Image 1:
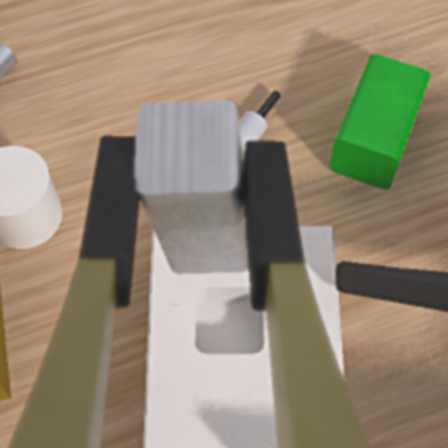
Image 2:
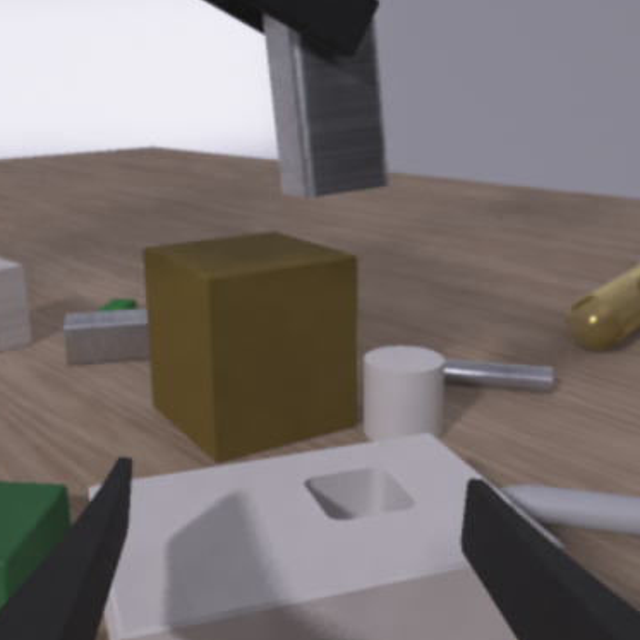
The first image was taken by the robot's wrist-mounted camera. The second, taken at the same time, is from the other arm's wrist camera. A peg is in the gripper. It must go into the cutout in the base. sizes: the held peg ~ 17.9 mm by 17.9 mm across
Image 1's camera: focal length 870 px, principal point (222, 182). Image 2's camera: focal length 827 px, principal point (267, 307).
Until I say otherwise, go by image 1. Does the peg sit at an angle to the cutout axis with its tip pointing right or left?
Right

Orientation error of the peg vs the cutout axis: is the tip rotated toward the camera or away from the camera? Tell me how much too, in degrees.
Away, 4 deg

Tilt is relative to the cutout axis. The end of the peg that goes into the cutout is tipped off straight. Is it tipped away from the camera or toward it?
away

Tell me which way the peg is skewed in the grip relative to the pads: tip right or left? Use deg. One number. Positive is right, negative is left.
8

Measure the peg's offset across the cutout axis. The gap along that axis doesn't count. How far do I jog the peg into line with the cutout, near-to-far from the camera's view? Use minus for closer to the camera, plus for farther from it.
+3.9 mm

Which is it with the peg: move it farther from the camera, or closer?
Move it farther from the camera, 3.9 mm.

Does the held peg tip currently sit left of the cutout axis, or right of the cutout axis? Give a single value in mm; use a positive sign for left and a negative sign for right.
4.5
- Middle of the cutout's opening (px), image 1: (229, 319)
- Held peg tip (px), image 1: (210, 234)
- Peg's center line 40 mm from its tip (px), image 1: (189, 156)
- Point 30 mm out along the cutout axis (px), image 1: (229, 281)
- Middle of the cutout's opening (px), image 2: (358, 492)
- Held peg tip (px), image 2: (334, 189)
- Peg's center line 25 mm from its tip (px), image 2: (322, 63)
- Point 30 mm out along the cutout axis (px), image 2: (359, 366)
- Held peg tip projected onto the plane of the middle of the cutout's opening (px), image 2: (334, 486)
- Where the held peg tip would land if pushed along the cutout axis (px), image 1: (214, 333)

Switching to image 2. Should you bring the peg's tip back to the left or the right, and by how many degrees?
The left, 6°

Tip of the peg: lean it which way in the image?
Left
